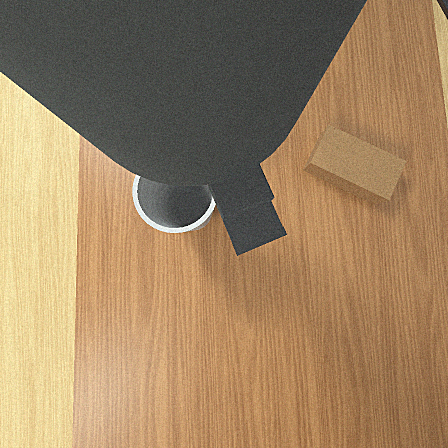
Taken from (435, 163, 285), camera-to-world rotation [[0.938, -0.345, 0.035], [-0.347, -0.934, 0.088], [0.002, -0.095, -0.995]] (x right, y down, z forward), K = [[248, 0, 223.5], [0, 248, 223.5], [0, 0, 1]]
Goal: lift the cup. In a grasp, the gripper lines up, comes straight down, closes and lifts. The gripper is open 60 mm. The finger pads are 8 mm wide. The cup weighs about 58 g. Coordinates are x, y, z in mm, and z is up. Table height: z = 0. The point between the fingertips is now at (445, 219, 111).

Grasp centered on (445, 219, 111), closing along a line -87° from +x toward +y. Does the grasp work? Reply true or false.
false
